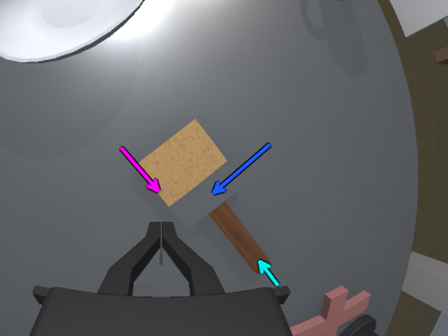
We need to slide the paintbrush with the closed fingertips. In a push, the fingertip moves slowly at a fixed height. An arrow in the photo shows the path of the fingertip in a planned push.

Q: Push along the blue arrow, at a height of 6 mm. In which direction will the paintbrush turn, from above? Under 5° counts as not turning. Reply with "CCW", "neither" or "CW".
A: neither
